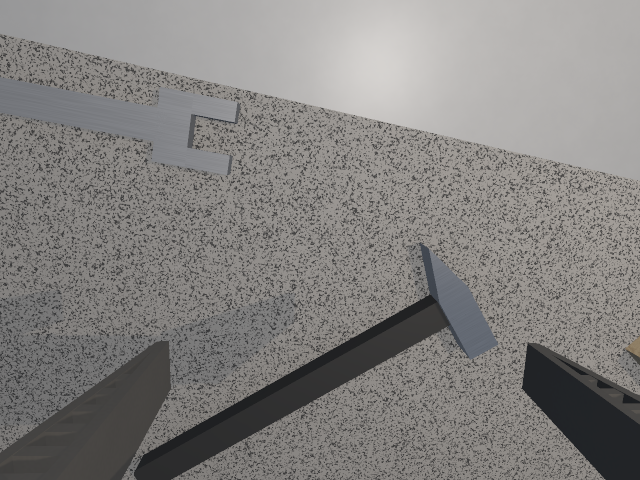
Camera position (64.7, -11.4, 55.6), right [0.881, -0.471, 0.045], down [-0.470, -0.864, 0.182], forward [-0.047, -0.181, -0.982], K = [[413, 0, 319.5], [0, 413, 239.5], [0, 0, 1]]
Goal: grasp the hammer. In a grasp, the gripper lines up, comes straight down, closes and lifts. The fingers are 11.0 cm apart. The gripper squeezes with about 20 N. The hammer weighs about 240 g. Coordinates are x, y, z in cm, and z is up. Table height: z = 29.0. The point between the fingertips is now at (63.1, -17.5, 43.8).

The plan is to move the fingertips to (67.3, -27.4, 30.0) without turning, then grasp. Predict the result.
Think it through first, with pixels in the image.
Open fingertips: (368, 357) and (528, 357)
Their height above the table: 1.0 cm
Way in: a finger hits the hammer at (369, 369).
Answer: A finger hits the hammer on the way in.
